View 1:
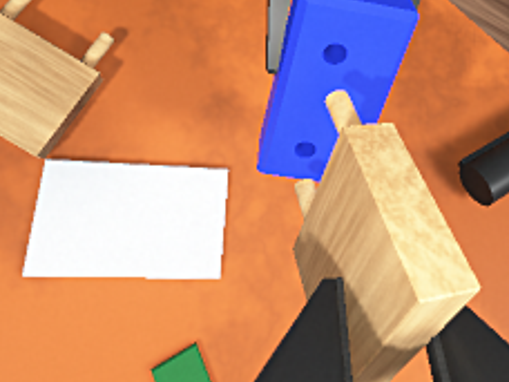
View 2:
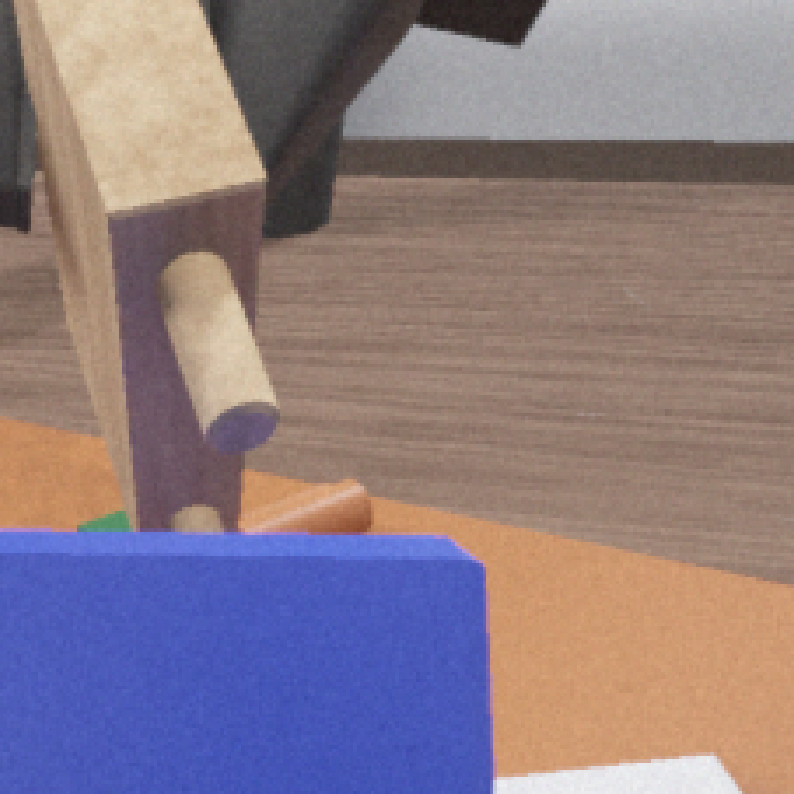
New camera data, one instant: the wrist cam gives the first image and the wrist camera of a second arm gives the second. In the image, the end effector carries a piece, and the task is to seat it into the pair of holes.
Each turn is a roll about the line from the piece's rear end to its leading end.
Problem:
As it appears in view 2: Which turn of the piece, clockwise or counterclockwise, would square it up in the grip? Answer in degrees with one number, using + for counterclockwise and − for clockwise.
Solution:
-12
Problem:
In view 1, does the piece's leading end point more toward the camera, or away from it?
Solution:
Away
